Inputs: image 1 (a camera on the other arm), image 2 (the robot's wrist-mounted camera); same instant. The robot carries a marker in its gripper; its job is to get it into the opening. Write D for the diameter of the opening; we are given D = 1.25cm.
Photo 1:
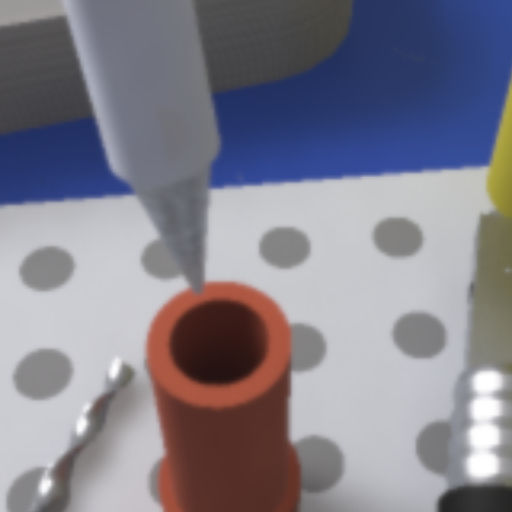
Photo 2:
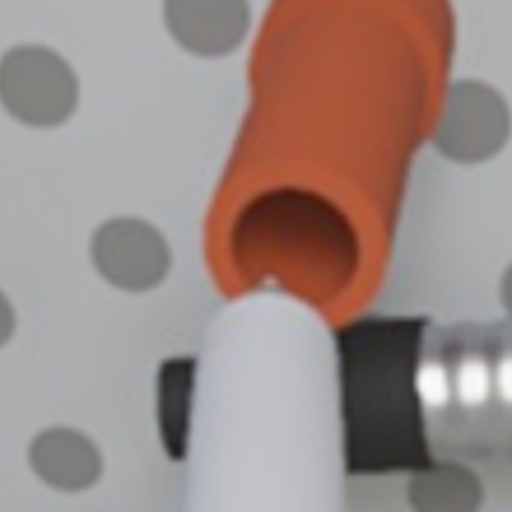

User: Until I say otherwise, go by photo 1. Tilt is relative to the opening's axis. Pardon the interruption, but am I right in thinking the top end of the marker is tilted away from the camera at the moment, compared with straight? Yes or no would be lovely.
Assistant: Yes

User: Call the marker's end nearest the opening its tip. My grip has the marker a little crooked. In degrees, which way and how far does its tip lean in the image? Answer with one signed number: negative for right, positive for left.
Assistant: -5°

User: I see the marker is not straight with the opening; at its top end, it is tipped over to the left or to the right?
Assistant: It is tipped to the left.

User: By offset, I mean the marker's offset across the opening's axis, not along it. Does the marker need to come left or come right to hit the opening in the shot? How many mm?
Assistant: Right, 1.9 mm
